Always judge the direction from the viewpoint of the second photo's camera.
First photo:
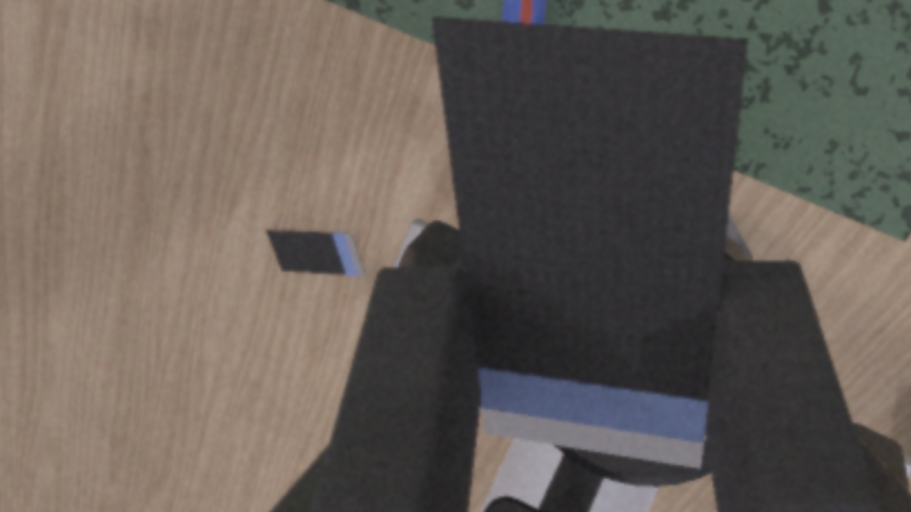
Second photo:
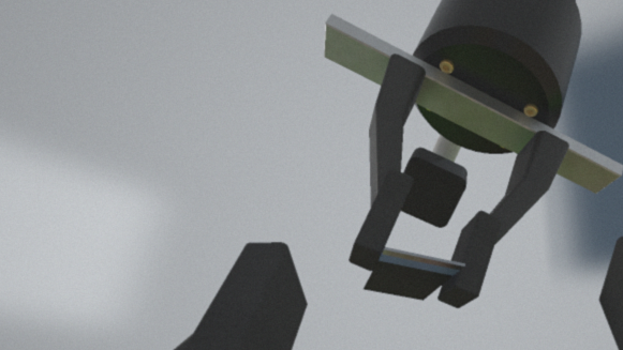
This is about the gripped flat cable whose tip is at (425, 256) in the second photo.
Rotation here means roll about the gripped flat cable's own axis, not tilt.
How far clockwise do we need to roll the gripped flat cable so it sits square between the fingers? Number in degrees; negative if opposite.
12.8
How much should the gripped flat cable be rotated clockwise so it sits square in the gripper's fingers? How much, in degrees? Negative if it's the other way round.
12.8
